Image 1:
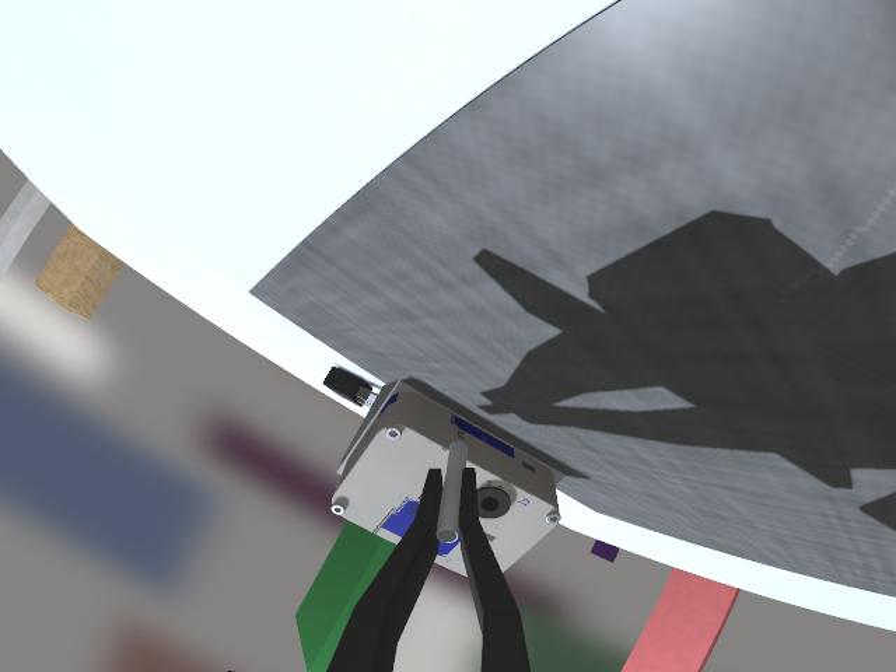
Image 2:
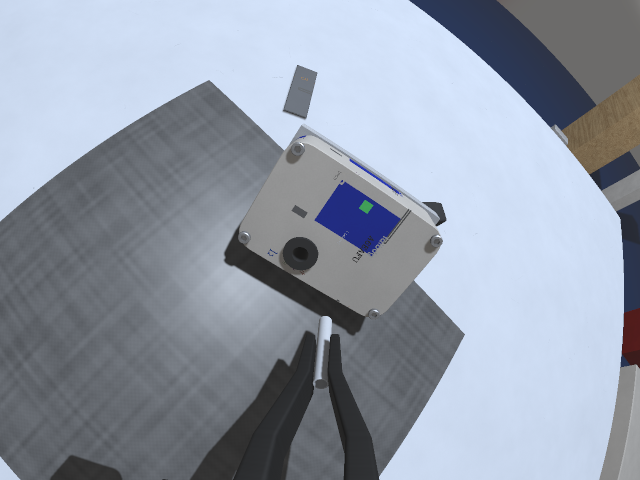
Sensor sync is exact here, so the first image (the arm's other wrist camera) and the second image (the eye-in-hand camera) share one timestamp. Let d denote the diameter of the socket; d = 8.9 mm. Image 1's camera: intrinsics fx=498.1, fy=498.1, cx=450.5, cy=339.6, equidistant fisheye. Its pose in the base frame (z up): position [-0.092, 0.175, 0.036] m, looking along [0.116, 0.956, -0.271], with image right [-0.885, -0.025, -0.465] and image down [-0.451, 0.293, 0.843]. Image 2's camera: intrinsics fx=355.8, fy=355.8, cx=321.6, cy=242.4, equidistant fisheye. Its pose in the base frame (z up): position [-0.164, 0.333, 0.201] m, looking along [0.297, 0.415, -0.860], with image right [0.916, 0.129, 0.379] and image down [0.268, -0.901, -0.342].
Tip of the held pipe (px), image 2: (325, 321)
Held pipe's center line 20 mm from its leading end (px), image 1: (454, 479)

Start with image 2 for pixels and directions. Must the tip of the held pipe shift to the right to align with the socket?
No

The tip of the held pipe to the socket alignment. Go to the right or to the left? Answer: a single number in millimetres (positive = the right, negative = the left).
-20.0
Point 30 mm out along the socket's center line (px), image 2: (292, 282)
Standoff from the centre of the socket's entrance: 7.9 mm
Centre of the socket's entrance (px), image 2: (300, 254)
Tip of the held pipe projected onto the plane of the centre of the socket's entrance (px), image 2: (326, 313)
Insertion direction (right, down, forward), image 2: [0.07, -0.40, 0.91]
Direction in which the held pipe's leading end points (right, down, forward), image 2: [0.05, -0.40, 0.91]
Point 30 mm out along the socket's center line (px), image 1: (489, 552)
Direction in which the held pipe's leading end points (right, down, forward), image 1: [0.09, -0.40, 0.91]
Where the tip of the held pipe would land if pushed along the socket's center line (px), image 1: (459, 436)
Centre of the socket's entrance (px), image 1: (489, 504)
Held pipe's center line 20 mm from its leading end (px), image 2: (323, 343)

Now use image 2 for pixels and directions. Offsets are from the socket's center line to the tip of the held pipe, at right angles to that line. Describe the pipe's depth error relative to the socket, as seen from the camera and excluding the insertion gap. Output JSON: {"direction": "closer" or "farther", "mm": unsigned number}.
{"direction": "farther", "mm": 34.8}
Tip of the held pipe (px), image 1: (458, 448)

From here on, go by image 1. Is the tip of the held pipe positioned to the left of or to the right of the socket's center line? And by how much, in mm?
14.5 mm left

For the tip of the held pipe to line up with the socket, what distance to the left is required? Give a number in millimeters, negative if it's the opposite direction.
-14.5
